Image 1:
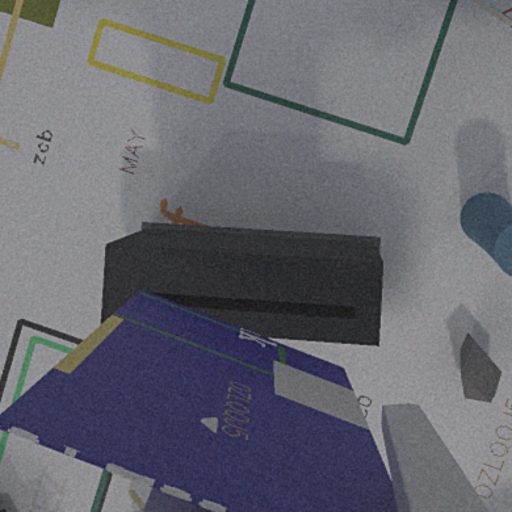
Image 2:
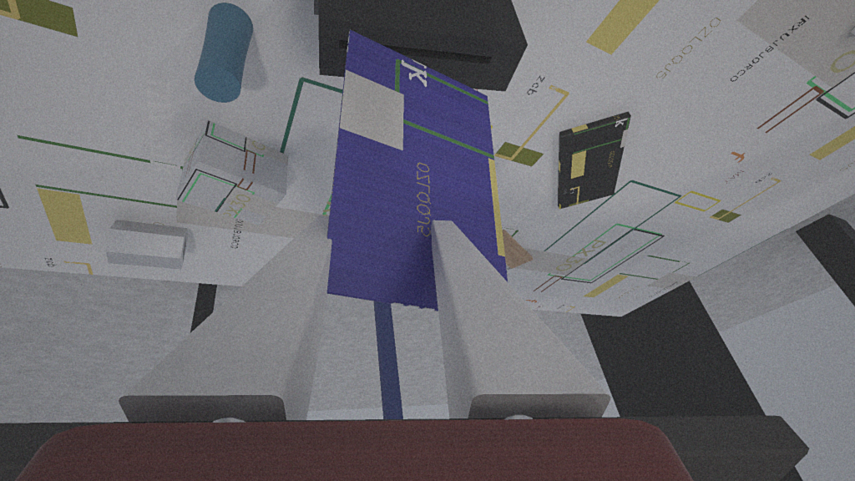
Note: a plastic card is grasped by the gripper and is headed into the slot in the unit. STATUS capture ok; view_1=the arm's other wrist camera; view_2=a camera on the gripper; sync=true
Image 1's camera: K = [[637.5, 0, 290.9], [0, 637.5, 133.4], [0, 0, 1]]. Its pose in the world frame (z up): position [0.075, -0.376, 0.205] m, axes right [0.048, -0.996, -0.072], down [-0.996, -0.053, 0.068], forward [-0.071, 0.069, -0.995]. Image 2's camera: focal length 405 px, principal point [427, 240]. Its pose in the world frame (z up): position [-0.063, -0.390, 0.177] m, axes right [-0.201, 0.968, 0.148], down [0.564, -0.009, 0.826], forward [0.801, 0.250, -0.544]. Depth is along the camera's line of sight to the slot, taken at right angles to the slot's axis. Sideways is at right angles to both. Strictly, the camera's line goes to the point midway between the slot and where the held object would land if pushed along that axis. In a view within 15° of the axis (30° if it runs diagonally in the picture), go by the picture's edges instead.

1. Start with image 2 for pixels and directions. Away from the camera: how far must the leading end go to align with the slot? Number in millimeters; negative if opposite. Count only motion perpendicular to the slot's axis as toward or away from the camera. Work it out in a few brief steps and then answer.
Image 2: leading end at [424, 66], slot at [418, 52]
Image 1: leading end at [242, 330], slot at [249, 305]
Let g be the gap along the axis, d the offset away from image 2's camera, and s the offset to the right in image 2
s ≈ 1.2 mm
In image 2 it looks 4.5 mm out along the axis: 0.61 g + 0.79 d = 4.5
In image 1 it looks 5.9 mm out along the axis: 0.26 g - 0.66 d + 0.71 s = 5.9
Solving: g = 11.4 mm, d = -3.1 mm
Final answer: 3.1

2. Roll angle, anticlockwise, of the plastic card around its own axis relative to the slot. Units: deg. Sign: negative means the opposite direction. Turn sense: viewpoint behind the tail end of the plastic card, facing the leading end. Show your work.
Across its leading end, its midline runs from [353, 32] to [483, 94]
Matched to the slot, that would run from [348, 52] to [494, 78]
So it's rolled about 18° clockwise
Final answer: -18

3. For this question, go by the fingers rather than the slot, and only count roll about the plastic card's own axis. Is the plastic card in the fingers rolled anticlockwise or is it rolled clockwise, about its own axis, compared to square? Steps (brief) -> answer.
Across its leading end, its midline runs from [353, 32] to [483, 94]
Square in the fingers, that would run from [348, 60] to [497, 72]
So it's rolled about 24° clockwise
Final answer: Clockwise

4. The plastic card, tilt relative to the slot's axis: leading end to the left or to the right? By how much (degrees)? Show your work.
Leading end at [424, 66]
50 mm back along its center line: [426, 188]
If it were straight, that would be at [445, 185]
The difference has a component of 19.9 px to the left
At about 3.48 px/mm, that's 19.9 / 3.48 = 5.7 mm
Its tail end leans asin(5.7 / 50) = 7° that way, so its leading end points to the right
Final answer: Right, 7°

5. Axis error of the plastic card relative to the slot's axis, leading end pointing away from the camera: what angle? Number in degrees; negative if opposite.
0

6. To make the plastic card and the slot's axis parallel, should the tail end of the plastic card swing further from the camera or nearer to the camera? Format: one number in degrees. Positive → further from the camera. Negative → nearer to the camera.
0

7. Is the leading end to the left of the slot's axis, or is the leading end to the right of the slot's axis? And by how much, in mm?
Right, 1.2 mm

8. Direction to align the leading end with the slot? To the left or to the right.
Left

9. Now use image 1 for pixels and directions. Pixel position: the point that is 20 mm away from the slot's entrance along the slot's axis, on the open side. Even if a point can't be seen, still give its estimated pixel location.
[237, 325]

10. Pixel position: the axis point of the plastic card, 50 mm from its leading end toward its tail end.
[231, 399]

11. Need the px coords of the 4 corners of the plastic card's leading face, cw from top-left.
[146, 291], [338, 365], [337, 368], [144, 294]

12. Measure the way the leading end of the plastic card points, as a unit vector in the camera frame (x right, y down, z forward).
[-0.04, 0.07, 1.00]

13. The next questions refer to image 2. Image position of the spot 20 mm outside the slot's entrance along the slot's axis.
[425, 91]

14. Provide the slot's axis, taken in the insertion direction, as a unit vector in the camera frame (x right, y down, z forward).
[-0.13, -0.88, 0.46]

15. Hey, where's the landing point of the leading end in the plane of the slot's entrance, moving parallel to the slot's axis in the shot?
[420, 44]

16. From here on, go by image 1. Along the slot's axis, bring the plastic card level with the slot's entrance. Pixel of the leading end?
[248, 318]

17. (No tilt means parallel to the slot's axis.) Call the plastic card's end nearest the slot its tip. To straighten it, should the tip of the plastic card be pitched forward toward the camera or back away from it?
The tip should be pitched forward toward the camera.

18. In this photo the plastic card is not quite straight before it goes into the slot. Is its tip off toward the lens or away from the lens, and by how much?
Away from the lens, 5°
